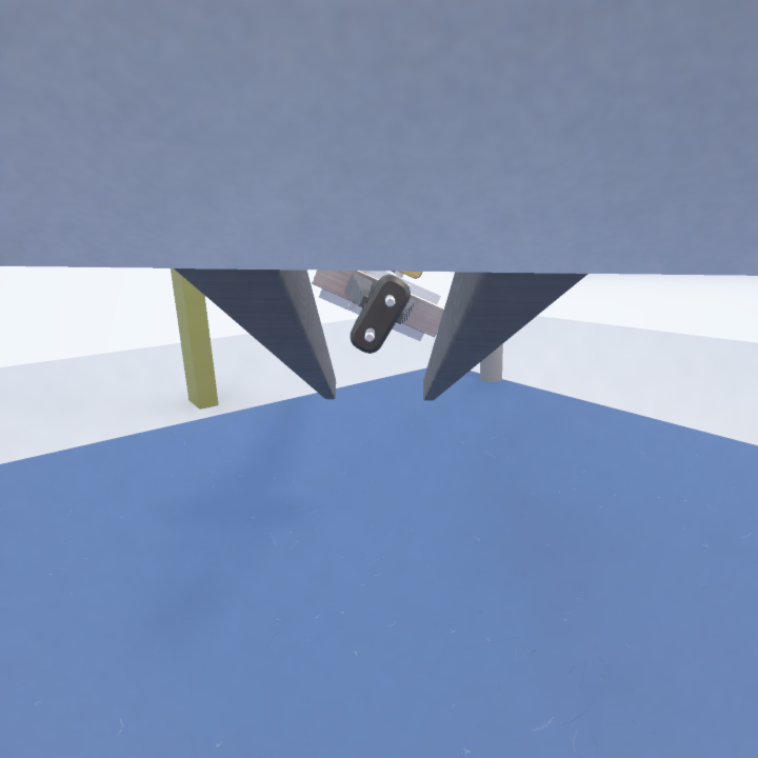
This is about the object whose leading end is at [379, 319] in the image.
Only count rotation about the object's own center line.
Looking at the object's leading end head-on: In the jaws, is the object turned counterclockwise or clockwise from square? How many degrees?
Clockwise, 7°
